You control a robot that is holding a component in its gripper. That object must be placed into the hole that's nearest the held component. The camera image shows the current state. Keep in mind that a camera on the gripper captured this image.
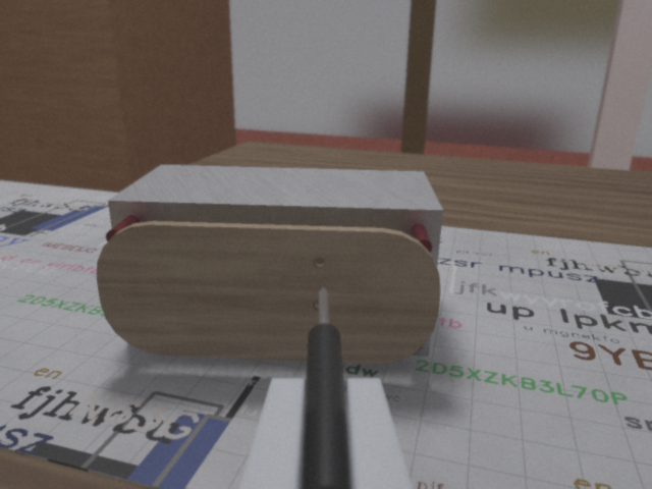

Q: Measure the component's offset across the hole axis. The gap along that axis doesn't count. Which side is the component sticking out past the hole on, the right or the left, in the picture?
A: right
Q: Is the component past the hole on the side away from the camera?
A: Yes
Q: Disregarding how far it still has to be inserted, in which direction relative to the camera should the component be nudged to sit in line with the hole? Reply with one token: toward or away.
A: toward
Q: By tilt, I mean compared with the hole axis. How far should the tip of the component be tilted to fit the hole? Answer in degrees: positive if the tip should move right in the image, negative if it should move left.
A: +3°
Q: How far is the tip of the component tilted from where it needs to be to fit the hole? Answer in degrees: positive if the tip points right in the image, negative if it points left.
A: -3°
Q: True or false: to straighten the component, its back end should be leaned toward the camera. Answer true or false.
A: false
